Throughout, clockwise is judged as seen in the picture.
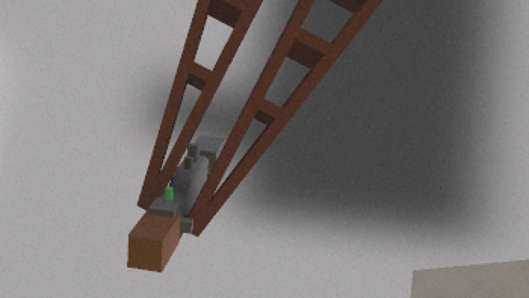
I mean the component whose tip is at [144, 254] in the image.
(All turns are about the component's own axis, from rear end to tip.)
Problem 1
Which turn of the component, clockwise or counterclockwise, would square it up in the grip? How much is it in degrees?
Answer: clockwise, 22 degrees

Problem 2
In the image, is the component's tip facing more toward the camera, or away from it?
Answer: toward

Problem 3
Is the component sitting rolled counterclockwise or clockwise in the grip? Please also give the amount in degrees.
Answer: counterclockwise, 22 degrees
